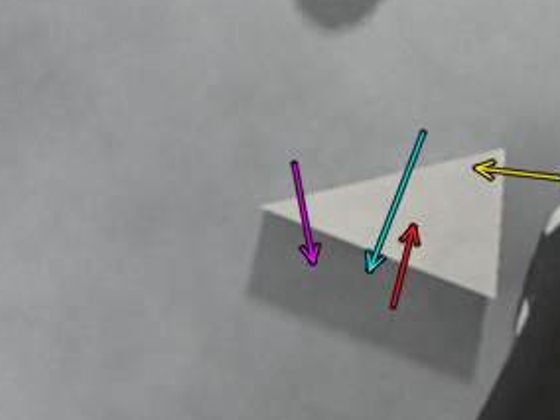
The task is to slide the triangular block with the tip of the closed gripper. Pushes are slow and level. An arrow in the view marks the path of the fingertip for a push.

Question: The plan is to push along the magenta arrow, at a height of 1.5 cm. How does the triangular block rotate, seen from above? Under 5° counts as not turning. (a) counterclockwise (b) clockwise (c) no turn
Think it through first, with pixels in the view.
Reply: The push goes from (294, 163) to (313, 261).
In the view, it goes mostly down.
The center of mass is at (418, 218).
The push's line passes left of the center of mass.
Pushing down, left of the center of mass, turns it counterclockwise.
Answer: a
